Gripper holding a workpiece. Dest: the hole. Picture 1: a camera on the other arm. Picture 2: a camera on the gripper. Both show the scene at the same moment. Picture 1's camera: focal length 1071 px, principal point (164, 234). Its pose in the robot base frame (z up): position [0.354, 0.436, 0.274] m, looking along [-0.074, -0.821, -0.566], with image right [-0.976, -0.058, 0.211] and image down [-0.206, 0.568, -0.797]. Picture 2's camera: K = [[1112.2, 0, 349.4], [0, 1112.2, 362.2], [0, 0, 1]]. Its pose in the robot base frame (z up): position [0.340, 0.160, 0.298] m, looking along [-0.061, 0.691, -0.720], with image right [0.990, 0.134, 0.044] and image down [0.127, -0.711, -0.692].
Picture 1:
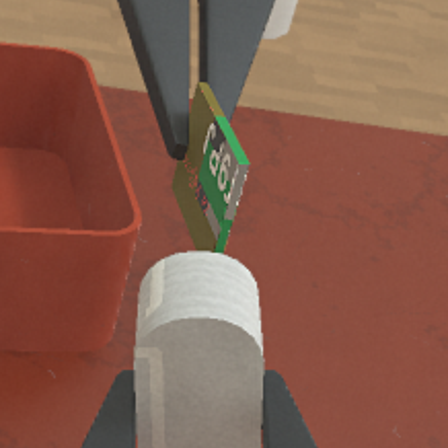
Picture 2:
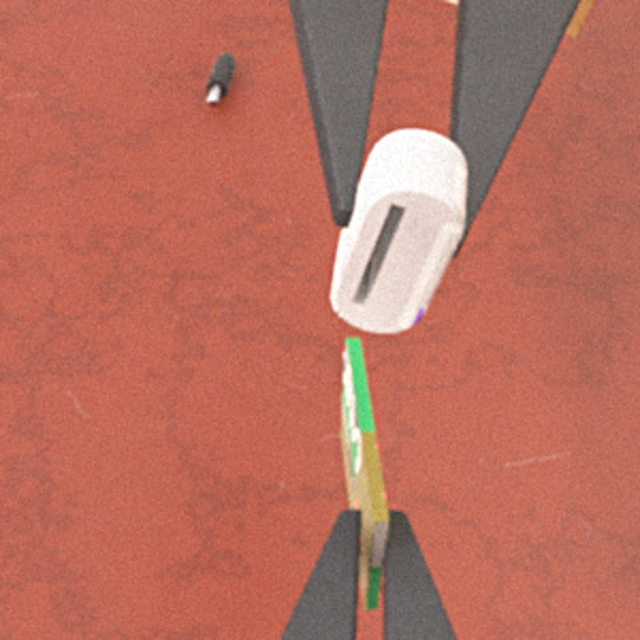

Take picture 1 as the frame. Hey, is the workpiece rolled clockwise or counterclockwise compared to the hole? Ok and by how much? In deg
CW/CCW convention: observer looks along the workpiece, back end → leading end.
14° counterclockwise

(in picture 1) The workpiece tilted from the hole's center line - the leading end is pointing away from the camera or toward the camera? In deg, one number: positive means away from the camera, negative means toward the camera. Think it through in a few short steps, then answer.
Leading end at (227, 221)
30 mm back along its center line: (190, 140)
If it were straight, that would be at (223, 139)
The difference has a component of 2.5 px toward the camera
At about 4.37 px/mm, that's 2.5 / 4.37 = 0.6 mm
Its back end leans asin(0.6 / 30) = 1° that way, so its leading end points away from the camera
Answer: +1

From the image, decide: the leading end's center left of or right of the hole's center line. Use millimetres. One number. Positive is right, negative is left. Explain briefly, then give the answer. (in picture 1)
Leading end at (227, 221), hole at (220, 339)
Gap along the axis ≈ 32.1 mm
Pushed straight in, it lands at (232, 337)
Its miss has a component of 12.0 px right
Scale that way ≈ 6.53 px/mm
Offset = 12.0 / 6.53 = 1.8 mm
Answer: +1.8

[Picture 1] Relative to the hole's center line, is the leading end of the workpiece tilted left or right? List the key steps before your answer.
Leading end at (227, 221)
30 mm back along its center line: (190, 140)
If it were straight, that would be at (223, 139)
The difference has a component of 33.1 px left
At about 4.98 px/mm, that's 33.1 / 4.98 = 6.6 mm
Its back end leans asin(6.6 / 30) = 13° that way, so its leading end points right
Answer: right

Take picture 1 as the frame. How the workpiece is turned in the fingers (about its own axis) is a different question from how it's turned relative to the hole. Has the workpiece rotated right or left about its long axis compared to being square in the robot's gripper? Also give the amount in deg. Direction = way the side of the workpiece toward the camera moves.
2° left

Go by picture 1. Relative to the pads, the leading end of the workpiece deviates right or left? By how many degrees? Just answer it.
9° right

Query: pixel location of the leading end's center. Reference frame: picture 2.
(349, 388)

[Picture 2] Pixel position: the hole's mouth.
(377, 257)

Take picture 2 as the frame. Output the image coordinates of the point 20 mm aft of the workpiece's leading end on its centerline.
(365, 495)

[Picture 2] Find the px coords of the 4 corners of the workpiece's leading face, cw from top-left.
(345, 337), (359, 336), (353, 434), (340, 434)

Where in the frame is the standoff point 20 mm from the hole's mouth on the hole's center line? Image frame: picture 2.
(367, 338)

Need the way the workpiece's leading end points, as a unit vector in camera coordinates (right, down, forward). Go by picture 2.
[-0.11, -0.76, 0.64]

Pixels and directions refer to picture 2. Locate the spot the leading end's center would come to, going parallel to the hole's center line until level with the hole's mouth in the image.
(368, 252)
